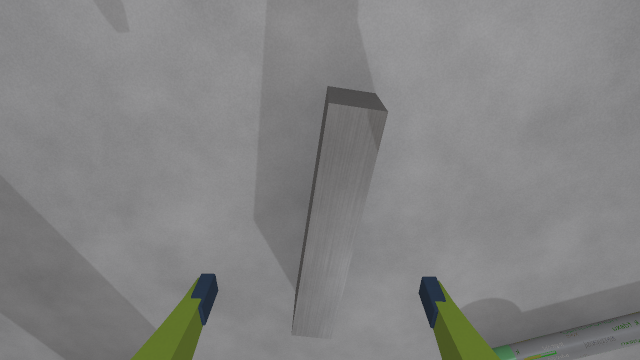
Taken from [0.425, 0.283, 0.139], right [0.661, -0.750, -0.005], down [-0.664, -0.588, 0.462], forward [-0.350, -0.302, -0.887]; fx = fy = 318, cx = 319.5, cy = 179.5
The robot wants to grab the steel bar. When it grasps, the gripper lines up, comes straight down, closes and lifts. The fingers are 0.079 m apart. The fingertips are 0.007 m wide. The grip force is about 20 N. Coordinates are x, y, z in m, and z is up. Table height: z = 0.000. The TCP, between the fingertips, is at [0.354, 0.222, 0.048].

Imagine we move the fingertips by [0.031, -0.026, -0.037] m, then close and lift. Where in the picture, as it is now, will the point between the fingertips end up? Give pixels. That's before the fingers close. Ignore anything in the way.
[402, 218]

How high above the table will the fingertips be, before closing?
0.011 m

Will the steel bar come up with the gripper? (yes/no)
no

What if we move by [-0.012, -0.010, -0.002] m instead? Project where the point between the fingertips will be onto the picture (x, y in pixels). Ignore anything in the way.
[318, 307]

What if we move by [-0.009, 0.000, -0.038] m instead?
[307, 236]

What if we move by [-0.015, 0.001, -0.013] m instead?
[296, 278]

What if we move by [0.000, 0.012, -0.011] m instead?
[297, 249]

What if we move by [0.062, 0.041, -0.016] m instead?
[350, 82]
